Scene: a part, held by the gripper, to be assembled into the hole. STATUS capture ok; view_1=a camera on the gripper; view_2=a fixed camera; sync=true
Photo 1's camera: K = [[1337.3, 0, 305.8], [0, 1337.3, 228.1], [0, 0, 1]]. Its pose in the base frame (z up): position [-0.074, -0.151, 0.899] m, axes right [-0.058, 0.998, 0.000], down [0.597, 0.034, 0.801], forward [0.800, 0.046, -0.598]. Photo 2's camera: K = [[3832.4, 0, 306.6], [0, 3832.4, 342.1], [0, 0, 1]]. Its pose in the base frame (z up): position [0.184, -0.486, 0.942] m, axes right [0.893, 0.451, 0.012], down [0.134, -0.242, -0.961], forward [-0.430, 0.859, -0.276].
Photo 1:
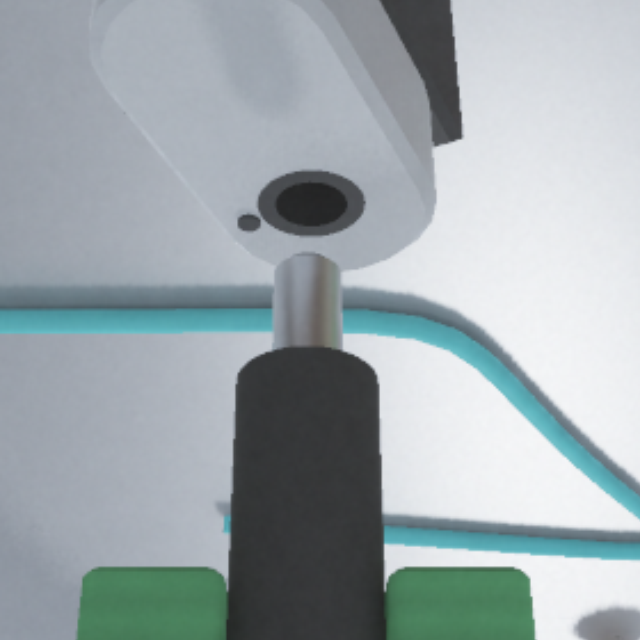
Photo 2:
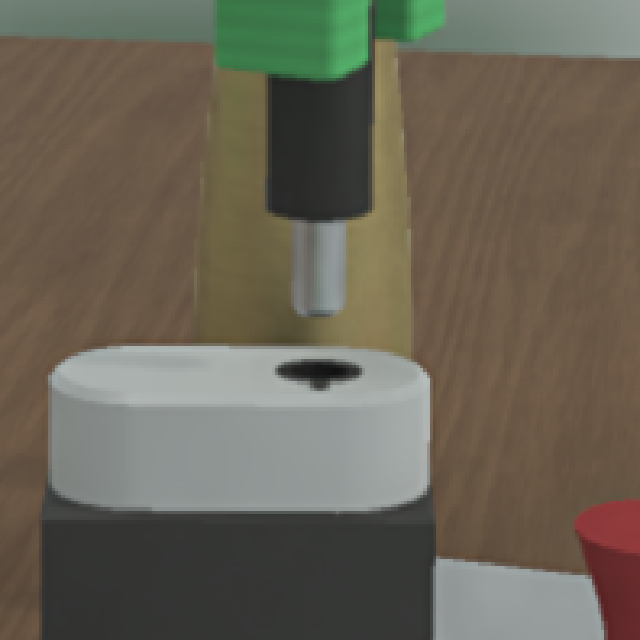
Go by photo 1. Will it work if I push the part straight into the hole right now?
Yes. It's lined up and straight, so slide it straight in.
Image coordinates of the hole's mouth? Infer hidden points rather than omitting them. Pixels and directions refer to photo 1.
[311, 204]
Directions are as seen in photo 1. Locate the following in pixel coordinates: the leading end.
[307, 266]
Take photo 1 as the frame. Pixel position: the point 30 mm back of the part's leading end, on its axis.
[306, 625]
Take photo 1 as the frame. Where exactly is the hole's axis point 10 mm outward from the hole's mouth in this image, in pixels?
[311, 303]
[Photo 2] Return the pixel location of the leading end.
[318, 312]
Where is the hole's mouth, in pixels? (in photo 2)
[318, 371]
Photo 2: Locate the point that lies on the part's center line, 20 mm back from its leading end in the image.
[320, 122]
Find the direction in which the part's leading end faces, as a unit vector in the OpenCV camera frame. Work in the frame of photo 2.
[-0.01, 0.96, 0.28]
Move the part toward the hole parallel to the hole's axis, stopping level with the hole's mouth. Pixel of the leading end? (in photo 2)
[317, 372]
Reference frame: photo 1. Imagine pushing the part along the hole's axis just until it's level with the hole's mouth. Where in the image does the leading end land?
[307, 203]
